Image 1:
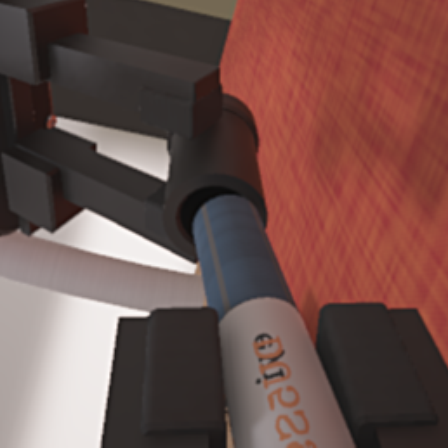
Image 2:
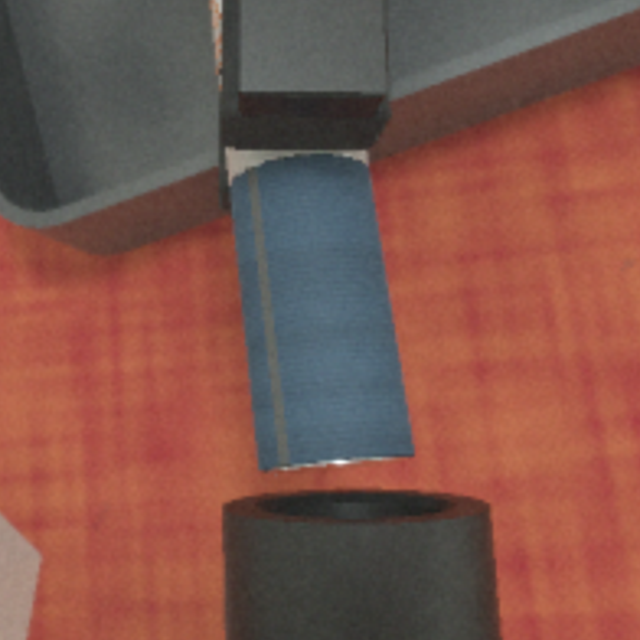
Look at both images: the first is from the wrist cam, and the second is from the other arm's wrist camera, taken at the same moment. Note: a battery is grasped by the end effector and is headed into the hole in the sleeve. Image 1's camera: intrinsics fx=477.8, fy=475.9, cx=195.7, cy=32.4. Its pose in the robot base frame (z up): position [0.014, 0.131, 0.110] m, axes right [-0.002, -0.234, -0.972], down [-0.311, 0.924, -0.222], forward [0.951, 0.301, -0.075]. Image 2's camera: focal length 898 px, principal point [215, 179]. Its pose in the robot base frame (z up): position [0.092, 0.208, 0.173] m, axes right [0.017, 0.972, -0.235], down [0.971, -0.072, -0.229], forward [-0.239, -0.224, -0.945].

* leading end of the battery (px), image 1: [226, 224]
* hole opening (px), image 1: [215, 218]
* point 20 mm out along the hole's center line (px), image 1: [217, 294]
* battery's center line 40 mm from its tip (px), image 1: [282, 413]
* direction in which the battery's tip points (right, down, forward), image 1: [-0.12, -0.24, 0.96]
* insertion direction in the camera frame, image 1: [0.02, -0.31, 0.95]
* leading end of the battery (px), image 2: [336, 466]
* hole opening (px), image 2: [353, 504]
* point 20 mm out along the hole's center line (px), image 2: [341, 276]
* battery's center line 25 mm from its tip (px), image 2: [302, 207]
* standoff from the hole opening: 3 mm
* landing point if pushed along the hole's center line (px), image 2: [338, 500]
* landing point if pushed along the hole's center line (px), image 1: [225, 214]
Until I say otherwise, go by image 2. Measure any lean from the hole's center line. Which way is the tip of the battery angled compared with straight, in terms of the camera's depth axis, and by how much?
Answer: Toward the camera, 7.4°
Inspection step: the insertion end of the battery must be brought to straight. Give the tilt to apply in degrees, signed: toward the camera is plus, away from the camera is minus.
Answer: -7.4°
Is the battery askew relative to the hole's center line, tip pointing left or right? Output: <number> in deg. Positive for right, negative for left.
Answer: 5.0
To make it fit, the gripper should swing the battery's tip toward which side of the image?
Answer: Left
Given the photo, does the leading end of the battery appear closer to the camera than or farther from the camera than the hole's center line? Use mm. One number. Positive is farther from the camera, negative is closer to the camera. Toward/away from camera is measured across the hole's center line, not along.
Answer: 2
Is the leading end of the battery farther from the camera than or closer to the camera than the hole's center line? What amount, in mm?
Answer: farther, 2 mm
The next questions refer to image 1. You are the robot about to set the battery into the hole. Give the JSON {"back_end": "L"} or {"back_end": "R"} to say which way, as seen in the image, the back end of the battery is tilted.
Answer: {"back_end": "R"}
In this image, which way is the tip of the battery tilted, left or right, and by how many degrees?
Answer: Left, 8.2 degrees
